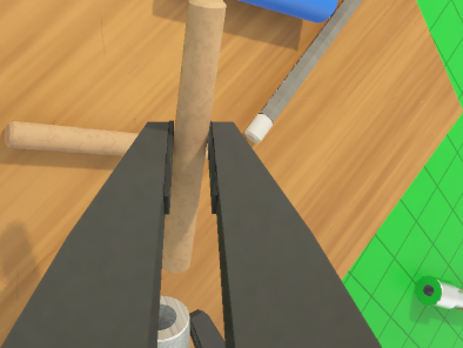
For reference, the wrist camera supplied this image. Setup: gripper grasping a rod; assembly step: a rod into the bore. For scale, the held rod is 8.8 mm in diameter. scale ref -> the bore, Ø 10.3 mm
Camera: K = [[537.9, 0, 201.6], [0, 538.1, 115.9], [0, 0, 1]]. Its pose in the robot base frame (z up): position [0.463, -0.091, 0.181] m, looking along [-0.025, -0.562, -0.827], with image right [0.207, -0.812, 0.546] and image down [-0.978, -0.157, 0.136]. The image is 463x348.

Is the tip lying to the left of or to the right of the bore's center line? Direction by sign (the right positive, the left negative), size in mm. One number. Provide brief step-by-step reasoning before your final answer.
Tip at (174, 265), bore at (159, 316)
Gap along the axis ≈ 19.2 mm
Pushed straight in, it lands at (175, 314)
Its miss has a component of 16.2 px to the right
Scale that way ≈ 3.3 px/mm
Offset = 16.2 / 3.3 = 4.9 mm
Answer: 4.9

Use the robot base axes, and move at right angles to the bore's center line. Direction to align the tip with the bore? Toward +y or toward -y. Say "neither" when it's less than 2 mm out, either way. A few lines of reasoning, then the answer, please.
Move to the right ≈ -4.9 mm, along [0.23, -0.85, 0.48]
Move away from the viewer ≈ -0.6 mm, along [0.38, -0.37, -0.85]
y: -4.9 × -0.85 + -0.6 × -0.37 = 4.4 mm
Answer: +y

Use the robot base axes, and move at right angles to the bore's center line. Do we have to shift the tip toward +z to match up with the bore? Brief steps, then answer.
Move to the right ≈ -4.9 mm, along [0.23, -0.85, 0.48]
Move away from the viewer ≈ -0.6 mm, along [0.38, -0.37, -0.85]
z: -4.9 × 0.48 + -0.6 × -0.85 = -1.8 mm
Answer: no

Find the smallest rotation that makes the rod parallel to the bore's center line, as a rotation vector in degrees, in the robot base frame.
[-3, 3, 5]

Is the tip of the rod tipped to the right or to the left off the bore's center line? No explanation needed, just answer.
left

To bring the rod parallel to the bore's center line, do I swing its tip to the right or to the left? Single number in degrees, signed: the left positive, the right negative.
-6

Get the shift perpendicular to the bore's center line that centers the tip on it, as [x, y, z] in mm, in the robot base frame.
[-1.4, 4.4, -1.8]

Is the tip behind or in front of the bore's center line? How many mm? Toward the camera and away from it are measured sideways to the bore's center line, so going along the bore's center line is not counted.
behind, 0.6 mm
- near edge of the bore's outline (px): (159, 330)
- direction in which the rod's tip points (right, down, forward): [-0.12, 0.90, 0.42]
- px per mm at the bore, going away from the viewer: 2.5
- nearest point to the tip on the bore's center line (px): (157, 267)
